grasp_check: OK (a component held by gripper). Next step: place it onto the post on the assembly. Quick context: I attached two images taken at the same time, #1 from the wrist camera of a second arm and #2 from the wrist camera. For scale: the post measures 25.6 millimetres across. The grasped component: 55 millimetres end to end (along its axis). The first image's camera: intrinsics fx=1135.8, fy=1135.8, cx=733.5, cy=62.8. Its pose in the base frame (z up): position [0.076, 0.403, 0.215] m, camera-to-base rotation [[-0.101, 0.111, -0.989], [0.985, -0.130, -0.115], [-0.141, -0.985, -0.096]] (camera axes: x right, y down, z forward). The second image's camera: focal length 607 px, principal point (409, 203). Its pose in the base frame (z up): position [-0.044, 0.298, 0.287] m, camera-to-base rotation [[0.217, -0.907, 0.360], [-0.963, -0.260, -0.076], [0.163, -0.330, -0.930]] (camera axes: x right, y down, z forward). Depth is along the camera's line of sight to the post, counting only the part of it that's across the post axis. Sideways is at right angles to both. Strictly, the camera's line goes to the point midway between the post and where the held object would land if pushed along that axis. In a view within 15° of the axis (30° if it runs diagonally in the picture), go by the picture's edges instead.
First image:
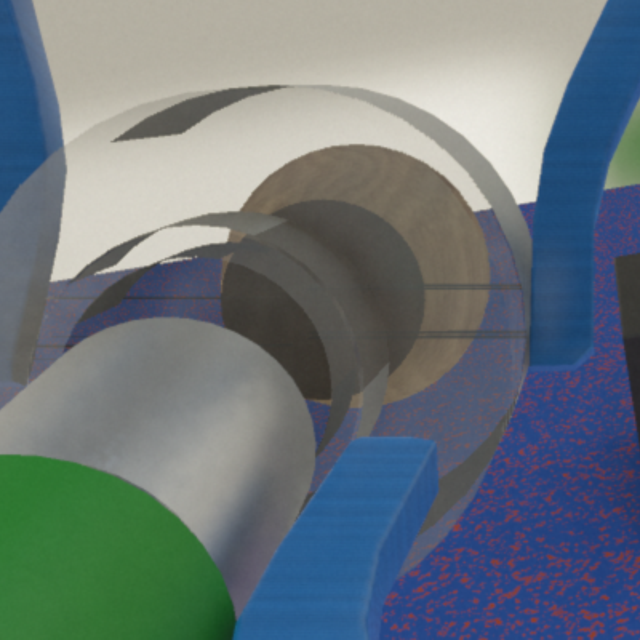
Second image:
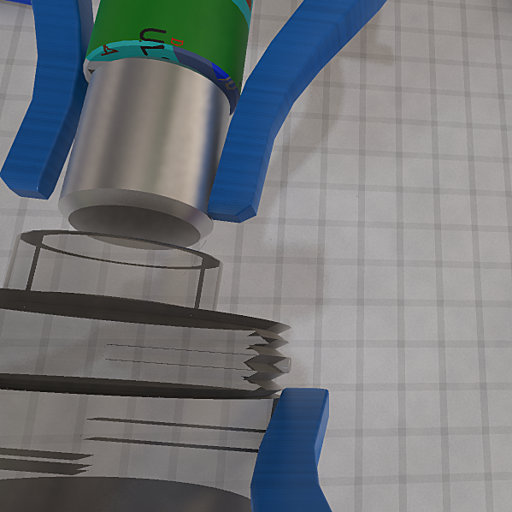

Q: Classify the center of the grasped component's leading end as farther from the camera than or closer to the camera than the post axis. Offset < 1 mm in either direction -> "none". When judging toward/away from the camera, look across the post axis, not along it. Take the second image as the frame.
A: Closer
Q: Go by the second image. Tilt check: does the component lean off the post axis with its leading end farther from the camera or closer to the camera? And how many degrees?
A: 9° closer
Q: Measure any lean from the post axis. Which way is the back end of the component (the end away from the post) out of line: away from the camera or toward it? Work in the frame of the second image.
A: Away from the camera
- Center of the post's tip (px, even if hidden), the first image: (178, 440)
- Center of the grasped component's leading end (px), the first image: (194, 391)
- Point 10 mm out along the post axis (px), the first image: (214, 393)
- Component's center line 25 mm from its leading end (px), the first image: (284, 327)
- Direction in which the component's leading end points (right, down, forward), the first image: [0.05, 0.02, -1.00]
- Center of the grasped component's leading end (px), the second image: (126, 252)
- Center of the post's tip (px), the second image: (136, 229)
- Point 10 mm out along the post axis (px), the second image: (125, 284)
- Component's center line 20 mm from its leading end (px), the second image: (101, 374)
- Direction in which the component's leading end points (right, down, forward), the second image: [0.07, -0.96, 0.27]
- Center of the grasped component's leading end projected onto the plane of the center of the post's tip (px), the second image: (131, 224)
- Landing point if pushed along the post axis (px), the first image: (175, 415)
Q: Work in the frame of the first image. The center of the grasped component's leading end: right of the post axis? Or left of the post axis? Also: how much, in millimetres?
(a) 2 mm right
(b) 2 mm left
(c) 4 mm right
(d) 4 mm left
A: b
